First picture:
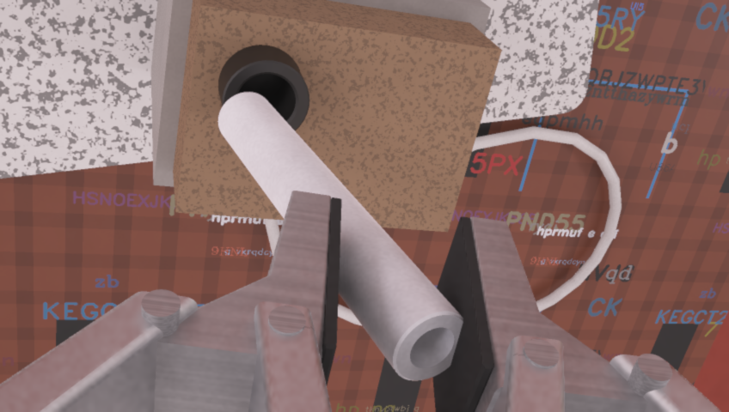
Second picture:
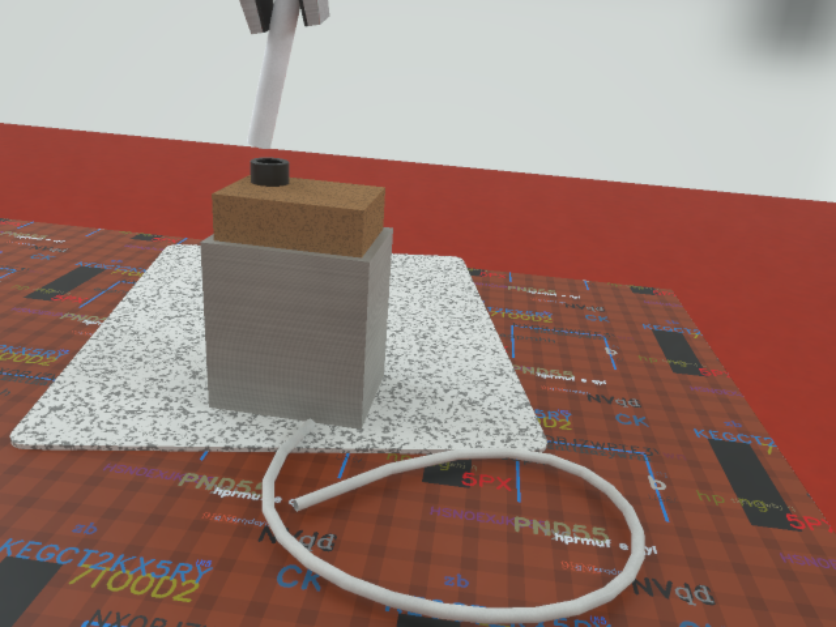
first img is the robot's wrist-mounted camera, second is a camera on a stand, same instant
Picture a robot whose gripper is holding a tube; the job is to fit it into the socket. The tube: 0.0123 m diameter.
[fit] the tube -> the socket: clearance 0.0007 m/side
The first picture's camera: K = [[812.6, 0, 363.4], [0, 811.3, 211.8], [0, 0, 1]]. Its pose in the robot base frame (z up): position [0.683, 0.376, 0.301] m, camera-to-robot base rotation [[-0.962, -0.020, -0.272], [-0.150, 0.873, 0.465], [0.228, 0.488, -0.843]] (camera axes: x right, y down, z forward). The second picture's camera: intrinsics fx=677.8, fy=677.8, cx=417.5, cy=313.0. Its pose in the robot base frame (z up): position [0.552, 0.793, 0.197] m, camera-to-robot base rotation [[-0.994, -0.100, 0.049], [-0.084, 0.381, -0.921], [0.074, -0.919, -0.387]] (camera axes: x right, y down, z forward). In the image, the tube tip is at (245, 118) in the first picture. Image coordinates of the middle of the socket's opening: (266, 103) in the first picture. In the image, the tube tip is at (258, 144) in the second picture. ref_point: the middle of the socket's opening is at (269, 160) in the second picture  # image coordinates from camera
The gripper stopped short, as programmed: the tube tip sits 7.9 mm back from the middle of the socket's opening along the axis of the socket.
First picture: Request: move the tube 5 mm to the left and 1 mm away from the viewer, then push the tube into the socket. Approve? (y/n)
No. That move goes the wrong way. Swing the tube's back end 12° to the left and 5° toward the viewer, pivoting on its tip. Shift the tube 5 mm to the right and 1 mm away from the viewer. Then guide it straight in.

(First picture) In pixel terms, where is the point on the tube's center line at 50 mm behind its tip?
(339, 234)

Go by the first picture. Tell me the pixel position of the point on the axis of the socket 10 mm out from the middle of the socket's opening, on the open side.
(272, 120)

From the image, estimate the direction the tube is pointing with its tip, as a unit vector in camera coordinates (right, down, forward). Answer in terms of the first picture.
[-0.43, -0.49, 0.76]

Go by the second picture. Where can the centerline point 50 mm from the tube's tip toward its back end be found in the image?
(279, 45)

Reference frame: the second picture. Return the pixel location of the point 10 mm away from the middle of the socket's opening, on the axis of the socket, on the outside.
(269, 141)

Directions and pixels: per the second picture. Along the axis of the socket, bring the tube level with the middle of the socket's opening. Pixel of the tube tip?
(258, 160)

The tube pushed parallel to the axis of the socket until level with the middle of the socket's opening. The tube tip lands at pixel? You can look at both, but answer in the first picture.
(241, 104)
